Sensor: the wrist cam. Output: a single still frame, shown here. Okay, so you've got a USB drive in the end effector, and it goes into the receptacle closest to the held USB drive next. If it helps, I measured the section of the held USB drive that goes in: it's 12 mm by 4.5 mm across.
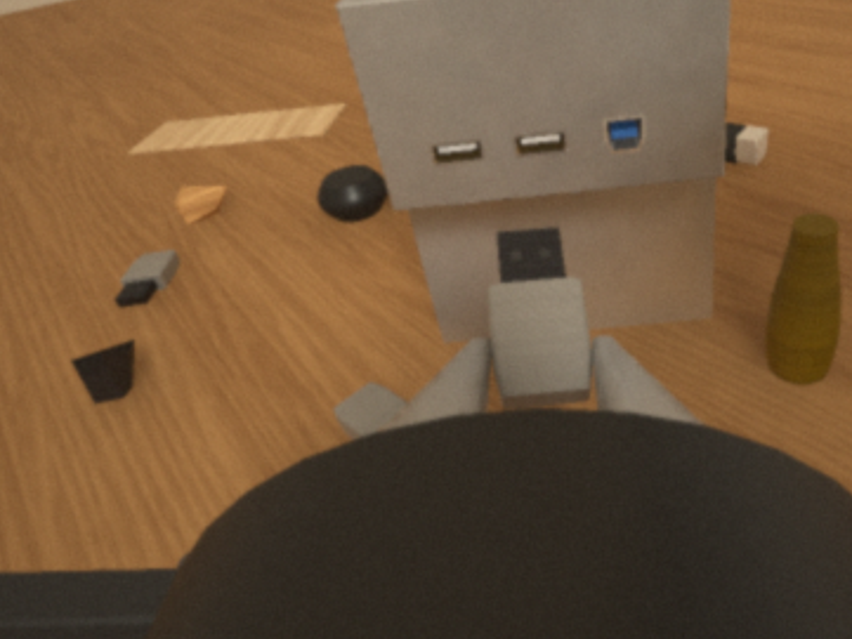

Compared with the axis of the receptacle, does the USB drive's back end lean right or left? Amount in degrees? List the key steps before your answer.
Tip at (527, 234)
30 mm back along its center line: (544, 383)
If it were straight, that would be at (523, 336)
The difference has a component of 22.3 px right
At about 6.15 px/mm, that's 22.3 / 6.15 = 3.6 mm
Its back end leans asin(3.6 / 30) = 7° that way, so its tip points left
So: 7° right
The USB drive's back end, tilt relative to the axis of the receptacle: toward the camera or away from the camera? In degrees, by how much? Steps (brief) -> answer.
If it were straight, the USB drive would be seen about 32° from end-on
It's seen about 58° from end-on
Its back end leans 58 - 32 = 26° away from the camera, so its tip points toward the camera
So: 26° away
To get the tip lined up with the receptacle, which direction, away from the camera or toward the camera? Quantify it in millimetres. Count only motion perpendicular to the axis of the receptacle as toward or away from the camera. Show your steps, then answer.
Tip at (527, 234), receptacle at (540, 143)
Gap along the axis ≈ 48.2 mm
Pushed straight in, it lands at (531, 134)
Its miss has a component of 9.5 px toward the camera
Scale that way ≈ 3.68 px/mm
Offset = 9.5 / 3.68 = 2.6 mm
So: 2.6 mm away
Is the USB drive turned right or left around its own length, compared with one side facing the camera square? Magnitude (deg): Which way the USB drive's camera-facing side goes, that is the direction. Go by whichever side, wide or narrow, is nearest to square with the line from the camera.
3° right
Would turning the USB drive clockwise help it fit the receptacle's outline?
No.
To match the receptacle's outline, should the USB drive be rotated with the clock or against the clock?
against
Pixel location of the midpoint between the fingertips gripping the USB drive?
(541, 347)
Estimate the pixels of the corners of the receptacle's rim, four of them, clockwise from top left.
(515, 137), (563, 132), (565, 149), (518, 154)
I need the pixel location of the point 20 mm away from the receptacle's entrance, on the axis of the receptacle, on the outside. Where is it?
(540, 179)
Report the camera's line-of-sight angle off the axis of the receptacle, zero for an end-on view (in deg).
24
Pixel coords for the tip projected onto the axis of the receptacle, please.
(539, 246)
